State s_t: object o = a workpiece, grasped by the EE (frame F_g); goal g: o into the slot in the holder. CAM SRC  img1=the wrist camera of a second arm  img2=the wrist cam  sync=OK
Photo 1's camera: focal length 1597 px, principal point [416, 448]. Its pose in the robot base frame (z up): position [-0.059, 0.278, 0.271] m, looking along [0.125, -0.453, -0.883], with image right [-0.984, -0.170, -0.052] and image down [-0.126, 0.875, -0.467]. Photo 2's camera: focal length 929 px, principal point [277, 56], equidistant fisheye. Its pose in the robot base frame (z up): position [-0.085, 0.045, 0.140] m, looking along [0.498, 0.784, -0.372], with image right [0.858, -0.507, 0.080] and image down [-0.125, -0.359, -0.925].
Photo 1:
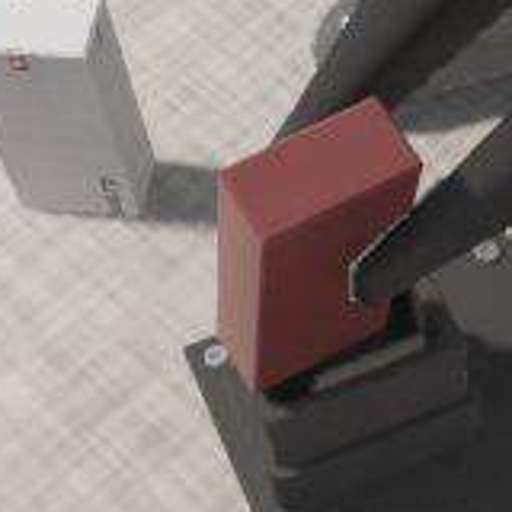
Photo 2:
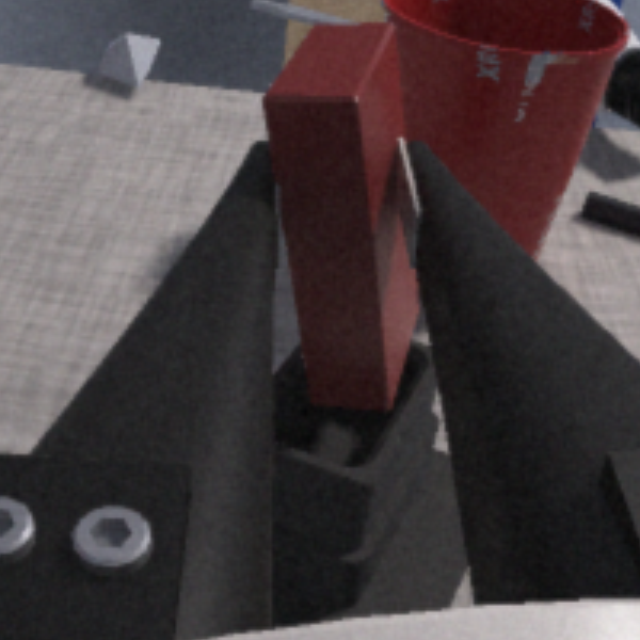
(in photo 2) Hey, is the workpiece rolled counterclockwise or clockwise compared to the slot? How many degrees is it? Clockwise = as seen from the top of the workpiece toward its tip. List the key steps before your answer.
Across its tip, its midline runs from [334, 354] to [402, 359]
Matched to the slot, that would run from [335, 350] to [400, 363]
So it's rolled about 9° counterclockwise
Final answer: counterclockwise, 9 deg

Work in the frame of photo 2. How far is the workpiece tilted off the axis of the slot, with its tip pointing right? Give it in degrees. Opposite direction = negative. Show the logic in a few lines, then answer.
Tip at [368, 357]
50 mm back along its center line: [337, 95]
If it were straight, that would be at [411, 91]
The difference has a component of 72.5 px left
At about 6.89 px/mm, that's 72.5 / 6.89 = 10.5 mm
Its top leans asin(10.5 / 50) = 12° that way, so its tip points right
Final answer: 12

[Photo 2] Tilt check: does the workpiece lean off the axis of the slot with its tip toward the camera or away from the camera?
away

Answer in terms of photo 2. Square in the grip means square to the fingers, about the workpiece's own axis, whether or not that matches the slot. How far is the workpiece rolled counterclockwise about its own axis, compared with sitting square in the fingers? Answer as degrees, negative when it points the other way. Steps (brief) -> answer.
Across its tip, its midline runs from [334, 354] to [402, 359]
Square in the fingers, that would run from [333, 361] to [402, 352]
So it's rolled about 17° clockwise
Final answer: -17

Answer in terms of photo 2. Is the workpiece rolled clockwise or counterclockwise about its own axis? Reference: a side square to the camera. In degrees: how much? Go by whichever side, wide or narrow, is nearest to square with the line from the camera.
clockwise, 17 deg

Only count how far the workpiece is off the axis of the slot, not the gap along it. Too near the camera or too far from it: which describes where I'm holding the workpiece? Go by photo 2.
Too far from it.
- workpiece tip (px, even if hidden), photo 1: [301, 331]
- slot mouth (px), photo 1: [340, 329]
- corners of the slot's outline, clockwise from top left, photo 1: [239, 322], [402, 259], [443, 336], [276, 403]
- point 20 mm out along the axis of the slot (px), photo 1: [329, 264]
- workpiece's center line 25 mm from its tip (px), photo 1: [309, 266]
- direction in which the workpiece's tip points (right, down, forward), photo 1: [-0.12, 0.34, 0.93]
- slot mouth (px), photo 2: [345, 389]
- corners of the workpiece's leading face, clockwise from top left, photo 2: [351, 309], [415, 313], [387, 411], [314, 404]
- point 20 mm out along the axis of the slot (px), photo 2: [360, 295]
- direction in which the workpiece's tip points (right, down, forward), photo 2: [0.14, 0.92, 0.38]
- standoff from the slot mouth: 2.7 mm
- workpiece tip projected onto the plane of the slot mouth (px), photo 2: [365, 368]
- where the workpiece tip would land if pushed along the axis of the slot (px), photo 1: [302, 339]
